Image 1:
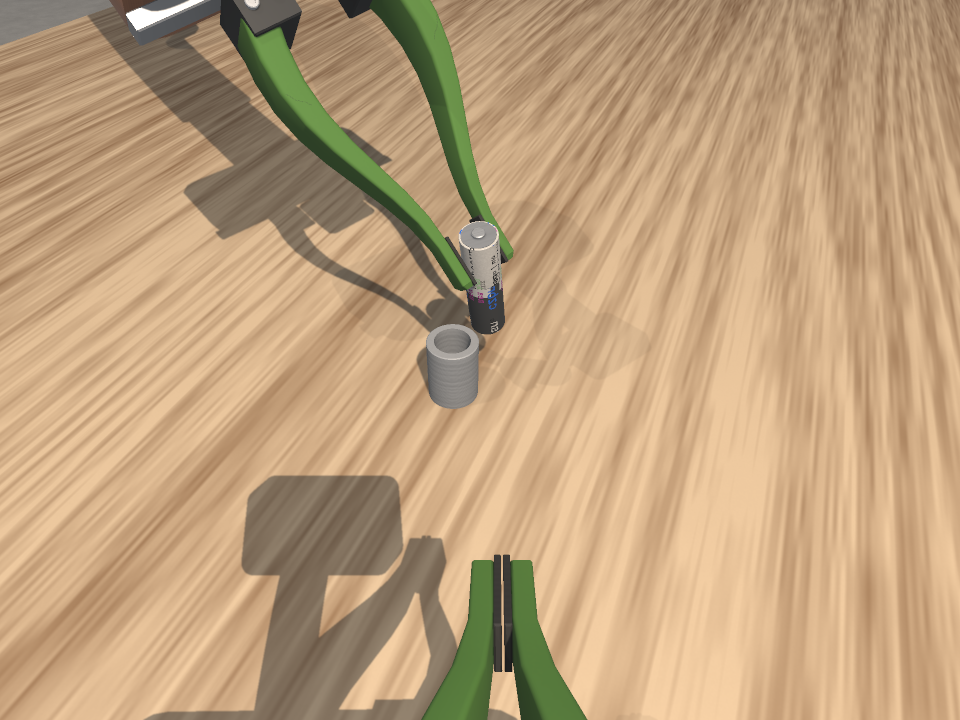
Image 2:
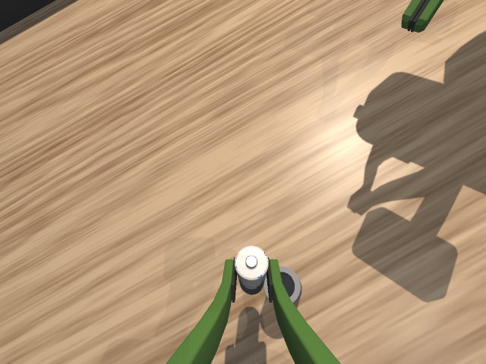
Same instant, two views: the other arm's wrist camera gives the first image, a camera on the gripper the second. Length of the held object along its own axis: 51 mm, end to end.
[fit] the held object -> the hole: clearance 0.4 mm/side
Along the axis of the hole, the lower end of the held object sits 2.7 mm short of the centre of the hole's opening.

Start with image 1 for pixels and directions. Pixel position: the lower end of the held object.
(487, 321)
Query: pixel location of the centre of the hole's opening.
(452, 340)
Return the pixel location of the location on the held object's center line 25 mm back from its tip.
(483, 281)
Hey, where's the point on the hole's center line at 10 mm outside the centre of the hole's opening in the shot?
(452, 322)
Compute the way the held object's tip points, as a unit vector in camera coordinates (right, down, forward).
[0.08, 0.56, 0.83]
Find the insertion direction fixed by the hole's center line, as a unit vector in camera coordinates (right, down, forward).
[-0.01, 0.72, 0.70]
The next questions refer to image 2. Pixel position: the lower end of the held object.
(251, 281)
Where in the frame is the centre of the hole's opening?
(281, 285)
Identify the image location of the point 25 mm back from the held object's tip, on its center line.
(251, 273)
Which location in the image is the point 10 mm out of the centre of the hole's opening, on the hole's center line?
(279, 284)
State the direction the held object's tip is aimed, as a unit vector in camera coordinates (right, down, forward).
[0.03, 0.51, 0.86]
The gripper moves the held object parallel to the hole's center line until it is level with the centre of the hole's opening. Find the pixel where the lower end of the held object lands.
(252, 282)
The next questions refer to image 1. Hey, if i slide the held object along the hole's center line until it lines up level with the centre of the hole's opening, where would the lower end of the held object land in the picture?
(487, 326)
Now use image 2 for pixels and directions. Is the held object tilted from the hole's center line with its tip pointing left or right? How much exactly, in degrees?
12 degrees left
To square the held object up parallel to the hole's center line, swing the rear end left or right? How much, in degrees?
12 degrees left
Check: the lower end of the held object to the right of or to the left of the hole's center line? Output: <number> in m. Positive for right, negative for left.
-0.017
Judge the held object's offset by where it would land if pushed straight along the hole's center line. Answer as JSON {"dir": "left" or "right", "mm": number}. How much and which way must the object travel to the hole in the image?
{"dir": "right", "mm": 17}
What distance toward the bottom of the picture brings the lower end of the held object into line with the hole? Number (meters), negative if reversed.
0.002
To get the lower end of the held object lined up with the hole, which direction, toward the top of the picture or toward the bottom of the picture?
down
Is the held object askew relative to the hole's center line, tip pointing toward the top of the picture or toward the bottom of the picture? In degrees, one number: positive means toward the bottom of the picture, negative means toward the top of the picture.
6
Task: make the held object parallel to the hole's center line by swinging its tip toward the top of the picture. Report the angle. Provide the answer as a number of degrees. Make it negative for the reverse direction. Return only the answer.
6
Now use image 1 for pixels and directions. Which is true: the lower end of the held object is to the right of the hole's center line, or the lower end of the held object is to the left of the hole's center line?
right
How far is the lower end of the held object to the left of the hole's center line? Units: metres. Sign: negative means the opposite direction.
-0.015
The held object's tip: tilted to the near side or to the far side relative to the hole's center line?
far side
